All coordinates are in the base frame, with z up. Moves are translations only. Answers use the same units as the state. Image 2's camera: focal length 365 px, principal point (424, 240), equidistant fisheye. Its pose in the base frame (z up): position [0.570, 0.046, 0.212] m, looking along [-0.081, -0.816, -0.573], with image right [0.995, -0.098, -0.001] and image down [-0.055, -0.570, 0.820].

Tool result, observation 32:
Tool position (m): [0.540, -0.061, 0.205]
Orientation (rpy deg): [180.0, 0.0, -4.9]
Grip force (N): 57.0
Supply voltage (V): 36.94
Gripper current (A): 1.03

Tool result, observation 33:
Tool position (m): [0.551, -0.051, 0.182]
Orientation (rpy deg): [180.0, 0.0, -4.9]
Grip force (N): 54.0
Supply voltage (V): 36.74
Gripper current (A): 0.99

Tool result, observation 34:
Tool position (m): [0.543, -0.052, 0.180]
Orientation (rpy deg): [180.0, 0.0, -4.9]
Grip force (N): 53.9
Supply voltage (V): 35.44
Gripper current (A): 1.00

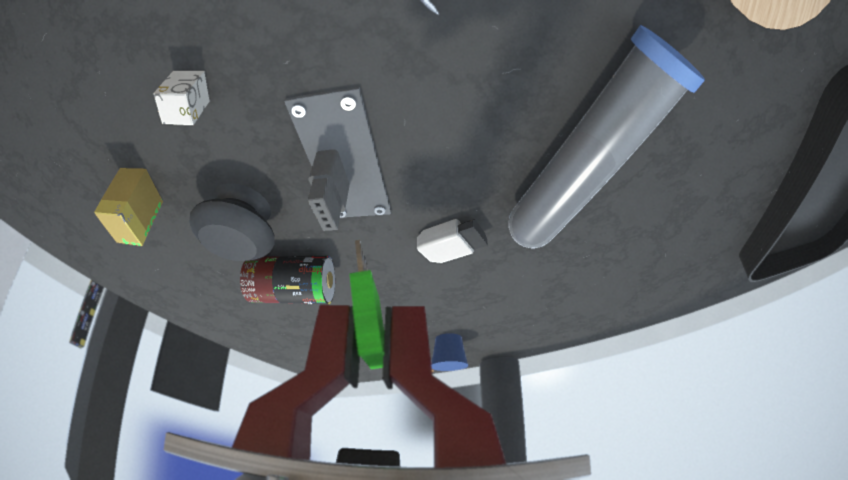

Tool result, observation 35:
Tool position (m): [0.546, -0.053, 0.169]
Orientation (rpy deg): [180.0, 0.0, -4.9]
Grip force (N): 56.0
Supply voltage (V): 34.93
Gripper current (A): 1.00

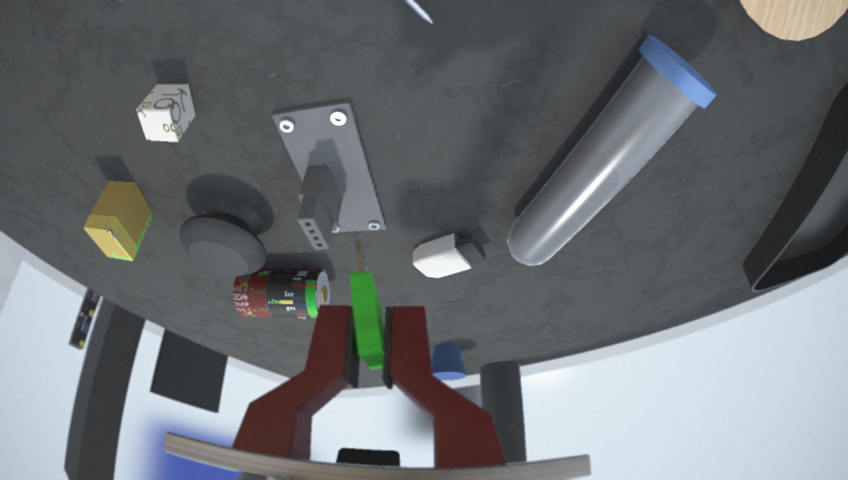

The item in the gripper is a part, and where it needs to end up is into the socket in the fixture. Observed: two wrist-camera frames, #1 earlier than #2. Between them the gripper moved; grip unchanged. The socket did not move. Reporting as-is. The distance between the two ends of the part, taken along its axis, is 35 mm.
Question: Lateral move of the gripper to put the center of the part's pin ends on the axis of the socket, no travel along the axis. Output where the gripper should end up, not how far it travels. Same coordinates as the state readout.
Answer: [0.516, -0.077, 0.169]
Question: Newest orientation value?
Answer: [180.0, 0.0, -4.9]
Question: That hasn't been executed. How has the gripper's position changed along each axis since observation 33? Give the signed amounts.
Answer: [-0.005, -0.002, -0.013]
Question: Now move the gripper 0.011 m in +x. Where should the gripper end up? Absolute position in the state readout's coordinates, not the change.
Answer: [0.557, -0.053, 0.169]
